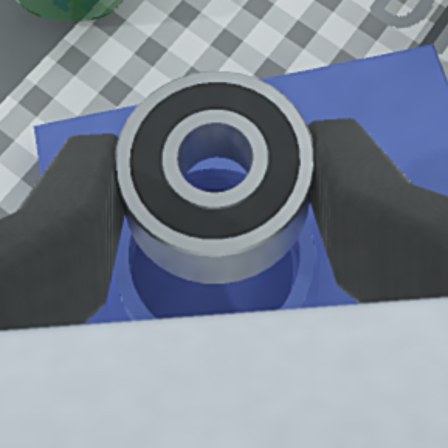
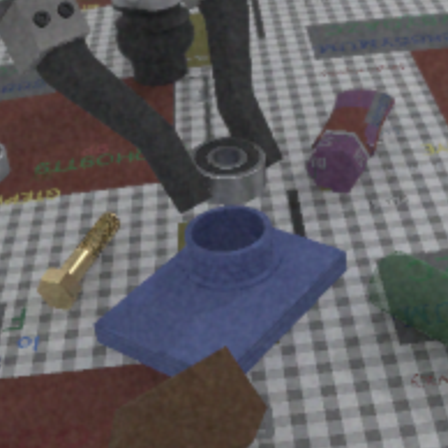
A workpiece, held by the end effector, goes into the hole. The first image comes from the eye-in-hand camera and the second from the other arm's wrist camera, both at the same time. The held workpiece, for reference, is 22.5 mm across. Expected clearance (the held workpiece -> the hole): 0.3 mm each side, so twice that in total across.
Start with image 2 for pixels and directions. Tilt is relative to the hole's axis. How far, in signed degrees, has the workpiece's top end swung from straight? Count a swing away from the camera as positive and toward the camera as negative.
-2°
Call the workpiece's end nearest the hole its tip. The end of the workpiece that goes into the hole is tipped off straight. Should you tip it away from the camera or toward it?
toward
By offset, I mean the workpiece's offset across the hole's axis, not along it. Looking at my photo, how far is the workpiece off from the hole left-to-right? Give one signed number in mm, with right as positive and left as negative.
+1.7 mm
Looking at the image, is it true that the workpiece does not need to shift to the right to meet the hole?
Yes
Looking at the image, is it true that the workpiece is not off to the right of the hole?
No
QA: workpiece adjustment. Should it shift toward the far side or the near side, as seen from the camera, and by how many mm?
Far side, 2.1 mm
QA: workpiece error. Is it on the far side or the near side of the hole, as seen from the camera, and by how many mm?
Near side, 2.1 mm
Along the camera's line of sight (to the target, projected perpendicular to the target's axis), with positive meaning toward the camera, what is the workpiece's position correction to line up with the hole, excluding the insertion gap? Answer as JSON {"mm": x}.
{"mm": -2.1}
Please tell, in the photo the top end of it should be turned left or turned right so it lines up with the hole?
left
